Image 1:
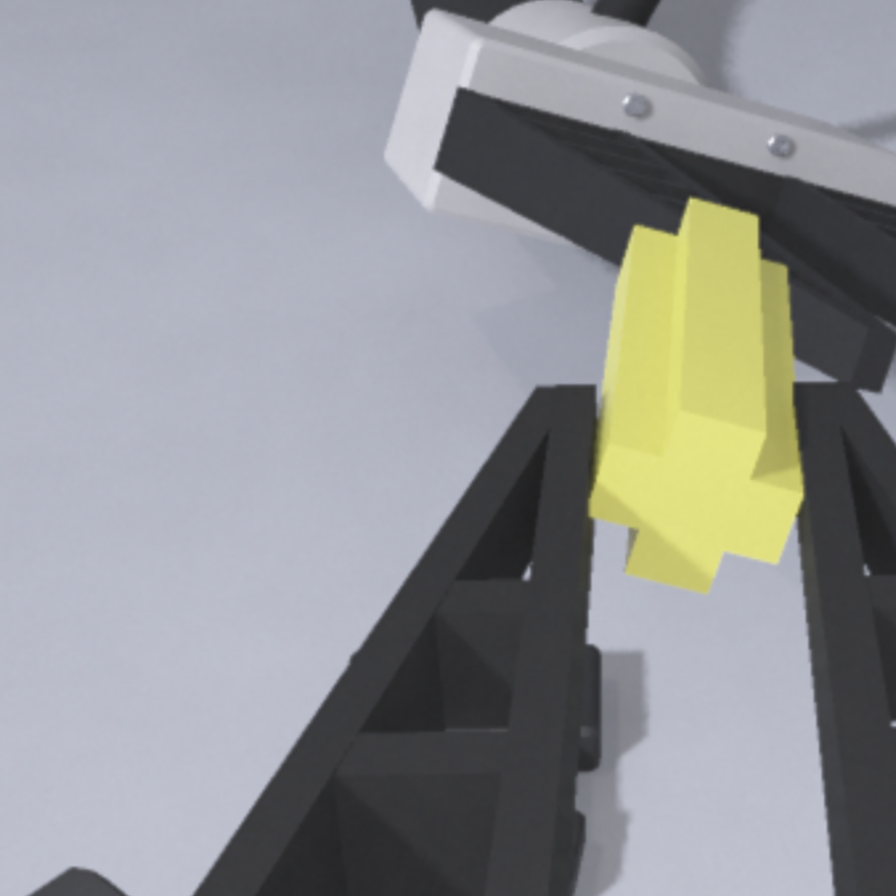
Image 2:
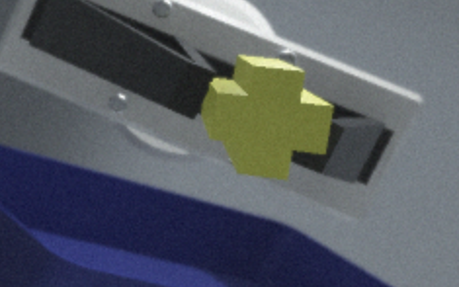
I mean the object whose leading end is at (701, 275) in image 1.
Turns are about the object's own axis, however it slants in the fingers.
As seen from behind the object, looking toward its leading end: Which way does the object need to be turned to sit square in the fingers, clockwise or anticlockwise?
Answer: anticlockwise
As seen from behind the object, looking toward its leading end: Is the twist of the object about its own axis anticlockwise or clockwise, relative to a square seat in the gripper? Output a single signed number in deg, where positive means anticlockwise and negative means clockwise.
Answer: -17
